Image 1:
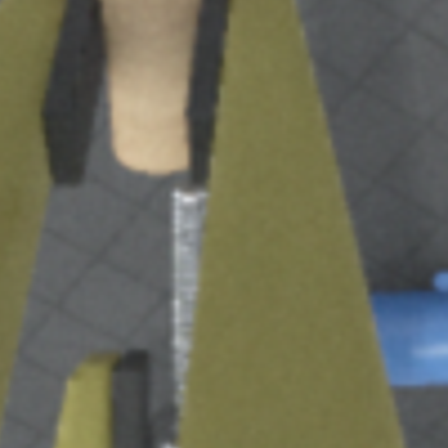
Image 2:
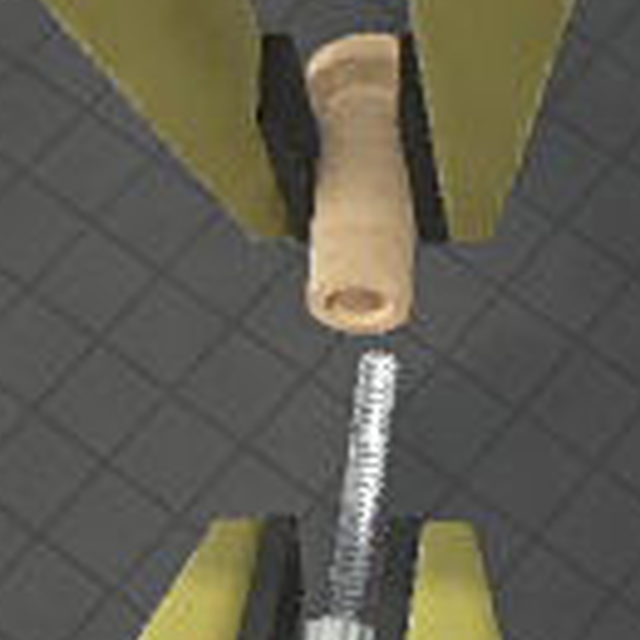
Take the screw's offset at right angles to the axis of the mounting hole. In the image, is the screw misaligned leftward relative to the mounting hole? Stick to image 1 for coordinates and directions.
No
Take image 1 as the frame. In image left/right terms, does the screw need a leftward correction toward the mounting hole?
Yes
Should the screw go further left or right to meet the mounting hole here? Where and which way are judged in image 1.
left
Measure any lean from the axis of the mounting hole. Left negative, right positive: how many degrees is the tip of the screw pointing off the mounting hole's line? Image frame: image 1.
4°
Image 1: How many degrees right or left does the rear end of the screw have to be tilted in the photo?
4° right.
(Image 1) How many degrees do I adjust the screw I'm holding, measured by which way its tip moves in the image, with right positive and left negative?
-4°
